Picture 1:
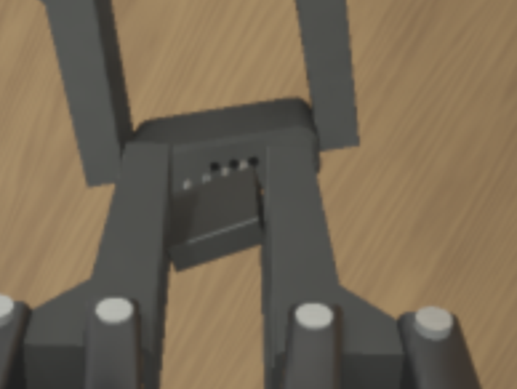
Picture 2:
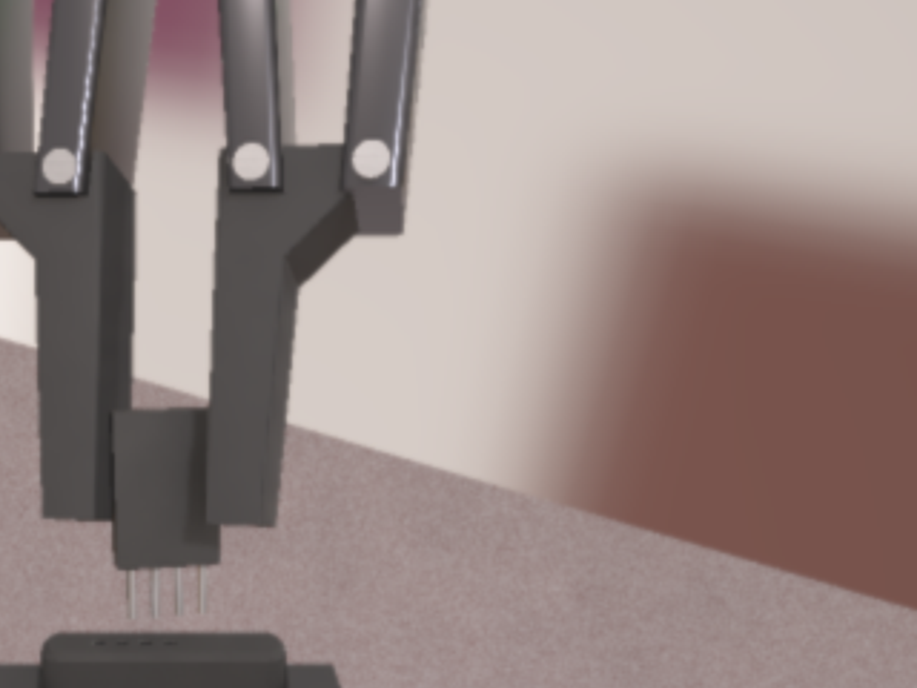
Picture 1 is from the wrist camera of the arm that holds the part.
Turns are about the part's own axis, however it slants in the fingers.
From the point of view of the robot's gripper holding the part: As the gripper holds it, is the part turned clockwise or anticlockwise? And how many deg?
Anticlockwise, 21.8°
